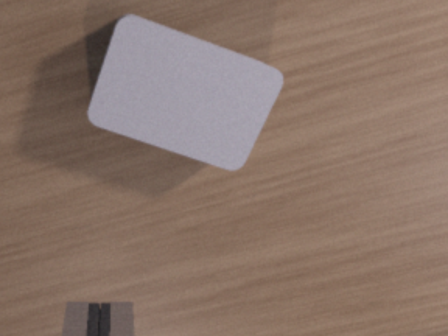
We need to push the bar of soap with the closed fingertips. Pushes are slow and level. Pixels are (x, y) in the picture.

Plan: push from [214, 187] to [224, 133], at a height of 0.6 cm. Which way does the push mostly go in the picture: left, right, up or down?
up

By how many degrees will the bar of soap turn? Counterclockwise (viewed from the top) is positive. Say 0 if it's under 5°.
15
